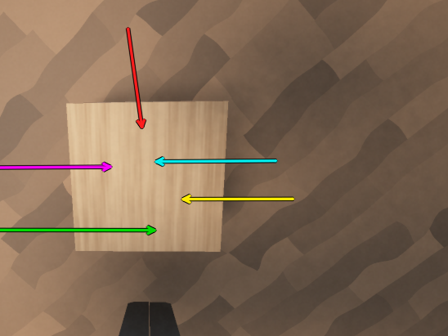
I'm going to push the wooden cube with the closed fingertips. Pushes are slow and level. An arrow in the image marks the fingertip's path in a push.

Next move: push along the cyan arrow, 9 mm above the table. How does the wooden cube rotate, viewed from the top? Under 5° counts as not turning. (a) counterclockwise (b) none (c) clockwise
b

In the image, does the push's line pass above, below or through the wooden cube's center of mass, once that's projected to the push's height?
Through it

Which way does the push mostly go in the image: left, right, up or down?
left

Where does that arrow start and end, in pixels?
From (275, 160) to (156, 161)
